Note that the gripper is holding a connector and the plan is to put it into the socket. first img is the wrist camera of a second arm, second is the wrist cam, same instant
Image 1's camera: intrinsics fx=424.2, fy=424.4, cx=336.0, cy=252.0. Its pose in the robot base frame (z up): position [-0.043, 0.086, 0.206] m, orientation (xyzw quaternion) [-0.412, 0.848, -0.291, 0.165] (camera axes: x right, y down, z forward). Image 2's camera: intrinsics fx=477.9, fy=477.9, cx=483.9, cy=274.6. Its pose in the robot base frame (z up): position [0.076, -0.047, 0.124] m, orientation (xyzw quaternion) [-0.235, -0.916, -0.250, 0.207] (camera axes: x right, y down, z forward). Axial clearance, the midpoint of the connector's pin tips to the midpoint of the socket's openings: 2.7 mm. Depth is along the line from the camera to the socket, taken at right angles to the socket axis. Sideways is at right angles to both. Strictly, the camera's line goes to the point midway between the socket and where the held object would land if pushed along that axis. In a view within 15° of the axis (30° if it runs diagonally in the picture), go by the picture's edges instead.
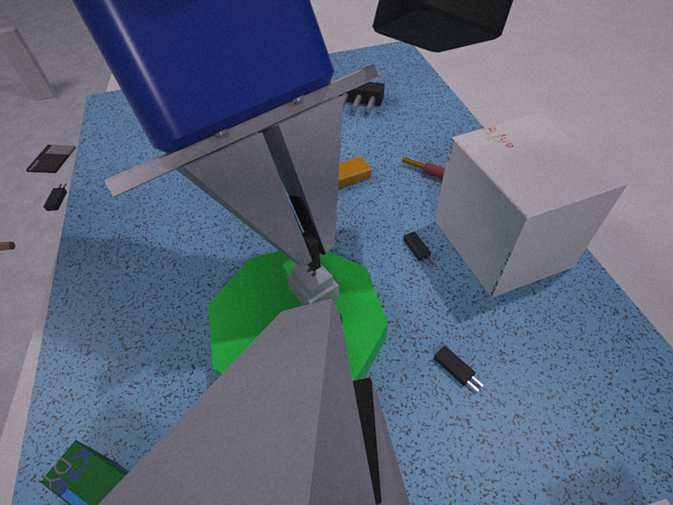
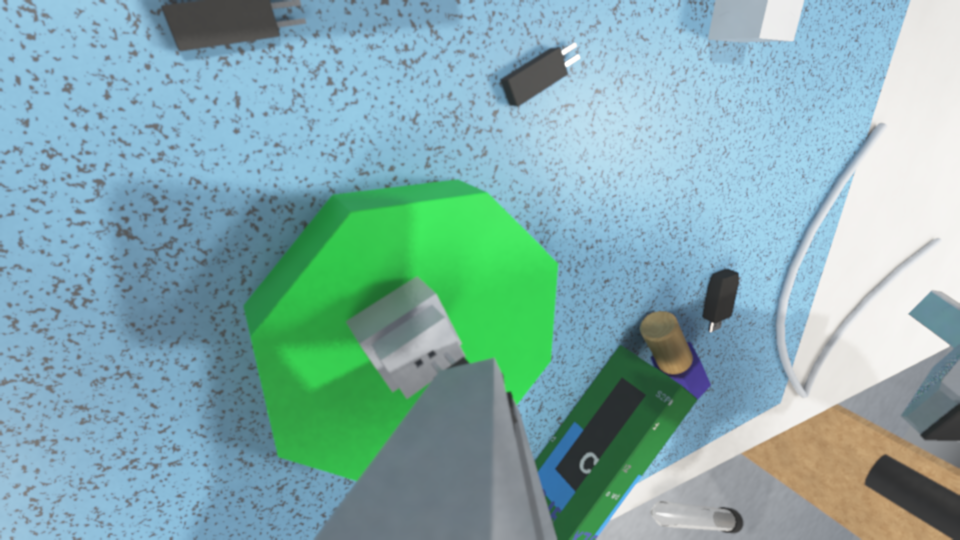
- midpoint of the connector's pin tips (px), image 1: [313, 272]
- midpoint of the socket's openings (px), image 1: [311, 272]
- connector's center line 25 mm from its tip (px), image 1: [308, 238]
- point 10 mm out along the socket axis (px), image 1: [309, 259]
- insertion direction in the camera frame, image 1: [0.04, 0.63, 0.78]
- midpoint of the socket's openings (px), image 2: [425, 358]
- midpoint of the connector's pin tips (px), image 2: [439, 358]
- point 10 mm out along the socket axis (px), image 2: [444, 381]
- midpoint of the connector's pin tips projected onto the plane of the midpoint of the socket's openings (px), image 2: [434, 352]
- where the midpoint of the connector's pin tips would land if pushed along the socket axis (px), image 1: [313, 275]
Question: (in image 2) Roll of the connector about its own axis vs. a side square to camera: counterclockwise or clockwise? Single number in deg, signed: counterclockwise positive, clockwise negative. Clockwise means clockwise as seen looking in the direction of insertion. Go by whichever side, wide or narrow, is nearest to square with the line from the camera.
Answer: -8
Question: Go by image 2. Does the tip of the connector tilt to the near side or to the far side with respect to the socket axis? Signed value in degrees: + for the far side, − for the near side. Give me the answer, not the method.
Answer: 0
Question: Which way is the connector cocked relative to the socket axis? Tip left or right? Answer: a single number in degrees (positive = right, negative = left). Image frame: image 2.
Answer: 0
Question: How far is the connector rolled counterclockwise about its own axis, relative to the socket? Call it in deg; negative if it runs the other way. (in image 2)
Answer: 0
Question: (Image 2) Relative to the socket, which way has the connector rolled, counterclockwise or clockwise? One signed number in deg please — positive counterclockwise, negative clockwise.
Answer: 0
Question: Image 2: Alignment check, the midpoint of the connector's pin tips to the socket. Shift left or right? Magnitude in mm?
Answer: left, 2.4 mm
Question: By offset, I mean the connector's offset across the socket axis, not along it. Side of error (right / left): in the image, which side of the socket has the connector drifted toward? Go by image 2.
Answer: Right
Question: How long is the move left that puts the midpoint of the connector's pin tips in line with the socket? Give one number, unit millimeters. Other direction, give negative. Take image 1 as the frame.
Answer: 1.1
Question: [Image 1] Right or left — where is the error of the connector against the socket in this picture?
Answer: Right
